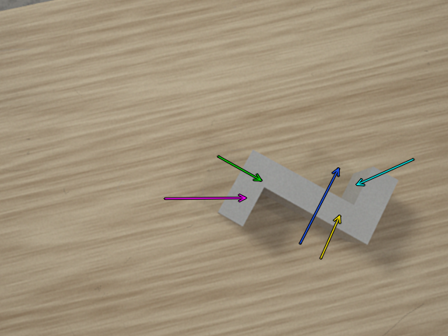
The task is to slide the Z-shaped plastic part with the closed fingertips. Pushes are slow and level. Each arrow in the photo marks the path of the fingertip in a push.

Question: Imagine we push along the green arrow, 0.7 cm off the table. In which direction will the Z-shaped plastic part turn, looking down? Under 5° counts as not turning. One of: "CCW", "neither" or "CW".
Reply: neither
